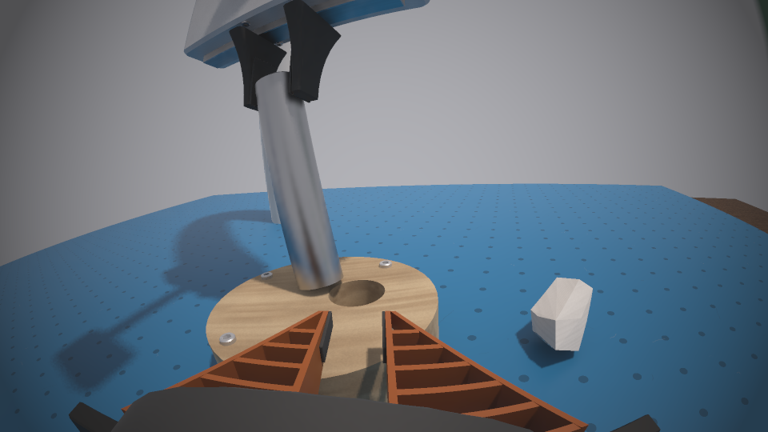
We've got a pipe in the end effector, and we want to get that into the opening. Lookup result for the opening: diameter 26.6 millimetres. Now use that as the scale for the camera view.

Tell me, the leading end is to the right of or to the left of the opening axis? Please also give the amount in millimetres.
left, 16.3 mm
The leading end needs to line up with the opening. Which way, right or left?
right
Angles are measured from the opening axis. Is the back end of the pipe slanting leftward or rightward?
It slants leftward.
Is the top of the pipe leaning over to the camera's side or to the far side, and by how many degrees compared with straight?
To the far side, 10 degrees.
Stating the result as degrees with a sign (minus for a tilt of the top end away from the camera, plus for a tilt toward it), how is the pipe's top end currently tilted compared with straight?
-10°
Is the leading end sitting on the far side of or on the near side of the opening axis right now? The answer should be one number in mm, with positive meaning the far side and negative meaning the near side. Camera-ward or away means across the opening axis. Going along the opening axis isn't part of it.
12.6
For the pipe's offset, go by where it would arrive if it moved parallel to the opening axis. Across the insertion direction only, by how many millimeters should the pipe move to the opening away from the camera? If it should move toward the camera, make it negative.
-12.6 mm
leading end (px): (320, 281)
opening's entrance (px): (356, 292)
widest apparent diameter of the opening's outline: 57 px
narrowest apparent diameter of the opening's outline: 26 px
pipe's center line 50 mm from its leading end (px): (296, 183)
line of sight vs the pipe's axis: 76°
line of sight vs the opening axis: 63°
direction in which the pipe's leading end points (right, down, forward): [0.22, 0.97, 0.08]
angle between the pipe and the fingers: 12°
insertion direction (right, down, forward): [0.09, 0.97, 0.23]
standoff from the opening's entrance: 2.5 mm
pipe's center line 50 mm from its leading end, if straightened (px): (305, 181)
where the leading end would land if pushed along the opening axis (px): (321, 286)
